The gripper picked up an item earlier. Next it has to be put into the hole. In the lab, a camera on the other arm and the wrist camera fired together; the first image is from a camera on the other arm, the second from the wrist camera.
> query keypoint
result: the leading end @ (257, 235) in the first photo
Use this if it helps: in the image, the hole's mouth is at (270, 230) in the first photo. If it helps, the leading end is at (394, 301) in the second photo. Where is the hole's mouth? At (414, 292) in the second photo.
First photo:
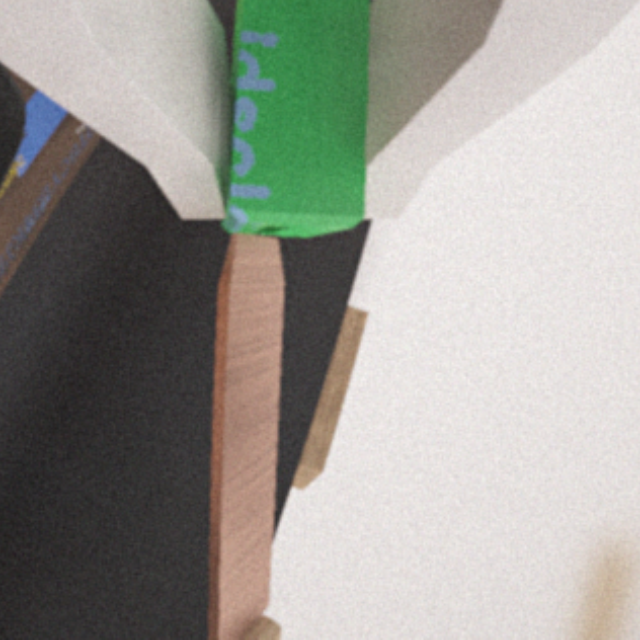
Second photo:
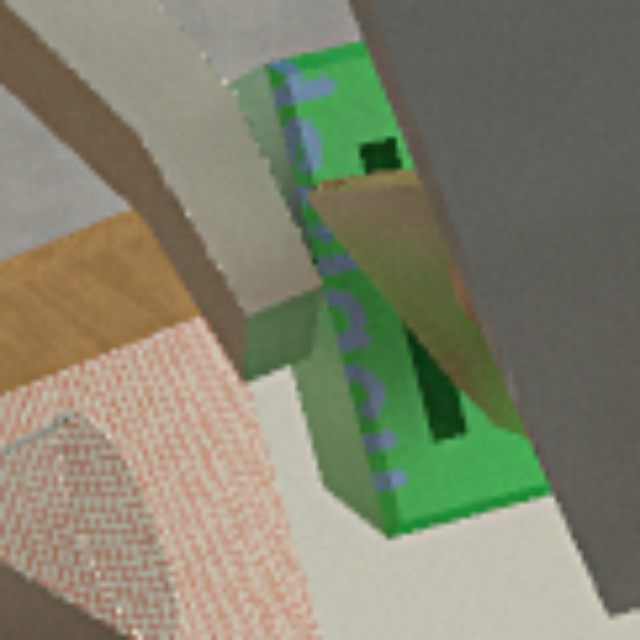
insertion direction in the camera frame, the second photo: [-0.24, -0.21, 0.95]
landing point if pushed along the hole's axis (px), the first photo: (257, 229)
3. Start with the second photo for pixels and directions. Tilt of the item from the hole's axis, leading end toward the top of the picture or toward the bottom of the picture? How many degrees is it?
0 degrees
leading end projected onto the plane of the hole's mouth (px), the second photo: (392, 301)
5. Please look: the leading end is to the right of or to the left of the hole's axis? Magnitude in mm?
left, 1.9 mm
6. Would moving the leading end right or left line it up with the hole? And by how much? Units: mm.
right, 1.9 mm
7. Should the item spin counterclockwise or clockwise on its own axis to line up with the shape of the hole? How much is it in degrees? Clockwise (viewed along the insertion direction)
clockwise, 25 degrees
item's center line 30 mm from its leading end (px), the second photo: (458, 314)
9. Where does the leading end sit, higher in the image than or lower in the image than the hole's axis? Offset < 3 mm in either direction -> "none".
none
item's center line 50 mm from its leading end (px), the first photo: (245, 525)
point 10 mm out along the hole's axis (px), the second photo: (434, 295)
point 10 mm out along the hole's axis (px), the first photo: (267, 291)
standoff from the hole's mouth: 1.0 mm
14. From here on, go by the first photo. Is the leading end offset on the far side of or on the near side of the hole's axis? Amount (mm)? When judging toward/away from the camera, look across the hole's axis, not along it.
far side, 0.1 mm
